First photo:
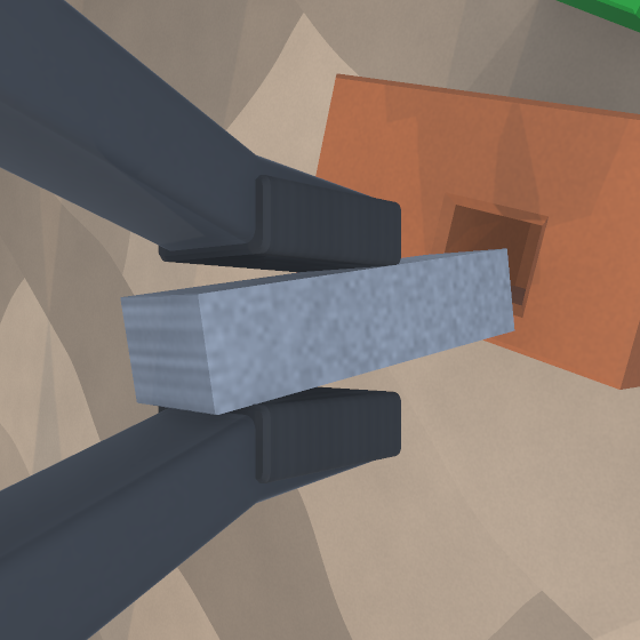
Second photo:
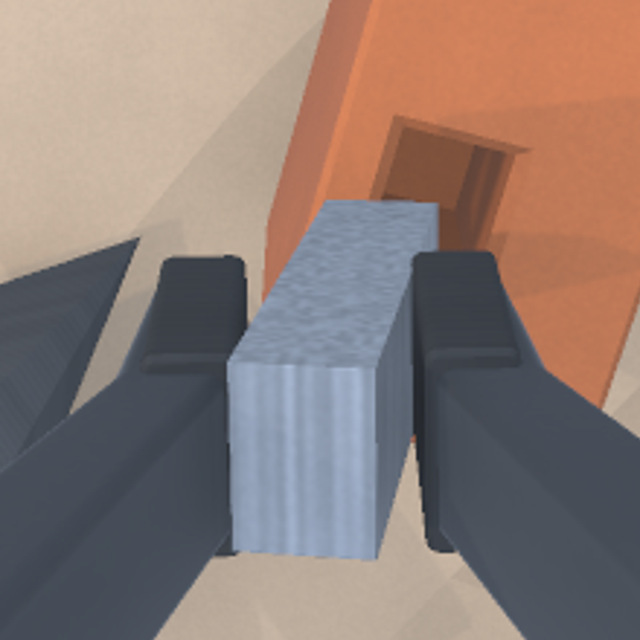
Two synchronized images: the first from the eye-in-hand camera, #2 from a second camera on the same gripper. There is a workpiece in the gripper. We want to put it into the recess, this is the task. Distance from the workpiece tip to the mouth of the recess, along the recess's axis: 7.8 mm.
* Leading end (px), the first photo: (468, 291)
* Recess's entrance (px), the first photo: (482, 252)
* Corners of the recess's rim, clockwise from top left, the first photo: (450, 203), (537, 224), (516, 305), (432, 278)
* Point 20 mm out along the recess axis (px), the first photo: (395, 240)
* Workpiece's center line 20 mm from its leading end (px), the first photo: (360, 313)
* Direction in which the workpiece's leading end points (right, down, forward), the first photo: [0.66, -0.16, 0.73]
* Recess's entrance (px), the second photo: (438, 215)
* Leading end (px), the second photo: (382, 273)
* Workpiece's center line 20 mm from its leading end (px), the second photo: (352, 344)
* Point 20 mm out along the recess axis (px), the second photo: (454, 297)
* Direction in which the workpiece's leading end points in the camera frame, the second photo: [0.17, -0.16, 0.97]
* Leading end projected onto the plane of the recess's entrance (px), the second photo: (379, 242)
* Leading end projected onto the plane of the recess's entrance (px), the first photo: (498, 293)

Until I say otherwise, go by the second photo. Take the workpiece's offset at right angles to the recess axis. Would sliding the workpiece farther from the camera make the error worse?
Yes

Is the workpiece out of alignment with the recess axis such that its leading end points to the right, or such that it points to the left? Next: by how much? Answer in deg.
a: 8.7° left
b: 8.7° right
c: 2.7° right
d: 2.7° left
b

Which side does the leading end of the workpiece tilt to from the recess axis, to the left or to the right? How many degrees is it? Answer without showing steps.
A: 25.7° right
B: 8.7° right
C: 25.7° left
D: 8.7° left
B

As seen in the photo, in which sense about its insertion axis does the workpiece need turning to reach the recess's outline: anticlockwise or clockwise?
clockwise

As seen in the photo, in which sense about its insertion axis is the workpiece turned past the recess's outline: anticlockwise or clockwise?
anticlockwise

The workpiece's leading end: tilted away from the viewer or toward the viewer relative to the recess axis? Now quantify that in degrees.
6.7° away

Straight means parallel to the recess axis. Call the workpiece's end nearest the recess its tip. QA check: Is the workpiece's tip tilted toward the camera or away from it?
The tip is tilted 6.7° away from the camera.

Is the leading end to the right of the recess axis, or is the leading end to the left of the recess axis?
Left

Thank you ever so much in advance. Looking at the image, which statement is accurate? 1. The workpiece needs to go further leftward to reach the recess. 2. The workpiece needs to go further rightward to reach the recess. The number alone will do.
2
